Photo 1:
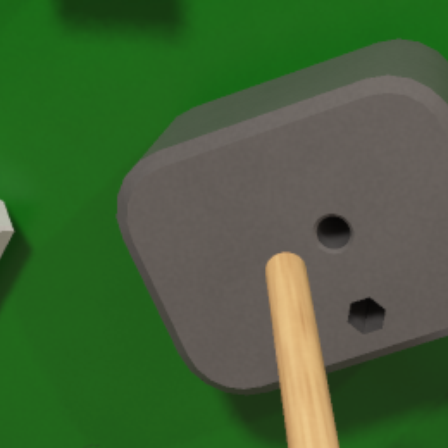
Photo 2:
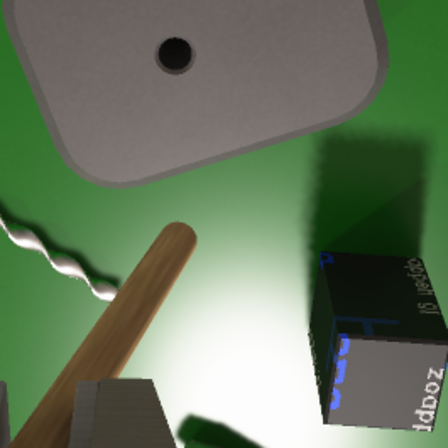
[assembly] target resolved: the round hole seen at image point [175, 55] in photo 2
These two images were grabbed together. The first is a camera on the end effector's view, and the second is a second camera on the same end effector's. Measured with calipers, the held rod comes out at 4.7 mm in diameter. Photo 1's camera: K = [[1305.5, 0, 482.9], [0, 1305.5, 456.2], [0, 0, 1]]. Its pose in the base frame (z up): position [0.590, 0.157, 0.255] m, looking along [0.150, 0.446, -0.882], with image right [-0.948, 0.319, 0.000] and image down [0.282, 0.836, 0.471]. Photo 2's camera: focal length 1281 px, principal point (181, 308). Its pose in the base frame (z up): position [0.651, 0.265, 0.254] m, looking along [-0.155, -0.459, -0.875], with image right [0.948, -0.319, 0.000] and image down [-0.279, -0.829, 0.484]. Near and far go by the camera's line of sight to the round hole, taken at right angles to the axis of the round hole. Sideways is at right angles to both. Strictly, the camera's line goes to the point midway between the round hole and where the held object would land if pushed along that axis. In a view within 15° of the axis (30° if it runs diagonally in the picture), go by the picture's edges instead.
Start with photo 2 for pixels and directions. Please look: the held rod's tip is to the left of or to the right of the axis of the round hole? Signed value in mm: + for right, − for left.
0.8

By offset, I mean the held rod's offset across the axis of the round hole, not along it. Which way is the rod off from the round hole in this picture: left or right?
right

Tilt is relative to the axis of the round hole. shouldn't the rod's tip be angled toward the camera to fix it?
yes

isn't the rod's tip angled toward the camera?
no

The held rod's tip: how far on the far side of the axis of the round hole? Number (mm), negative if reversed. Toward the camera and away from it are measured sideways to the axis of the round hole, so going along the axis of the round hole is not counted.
10.0

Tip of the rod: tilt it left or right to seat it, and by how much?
Left by 11°
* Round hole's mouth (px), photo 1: (333, 234)
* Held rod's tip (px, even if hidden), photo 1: (285, 268)
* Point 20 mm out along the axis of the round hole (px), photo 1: (318, 281)
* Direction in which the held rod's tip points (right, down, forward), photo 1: [-0.19, -0.58, 0.79]
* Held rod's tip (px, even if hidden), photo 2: (179, 238)
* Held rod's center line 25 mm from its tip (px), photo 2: (133, 309)
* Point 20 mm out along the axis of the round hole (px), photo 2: (174, 100)
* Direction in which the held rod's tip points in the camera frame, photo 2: [0.19, -0.35, 0.92]
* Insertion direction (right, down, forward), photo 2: [0.00, -0.48, 0.87]
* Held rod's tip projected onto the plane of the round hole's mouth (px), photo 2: (179, 117)
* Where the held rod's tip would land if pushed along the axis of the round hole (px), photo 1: (324, 167)
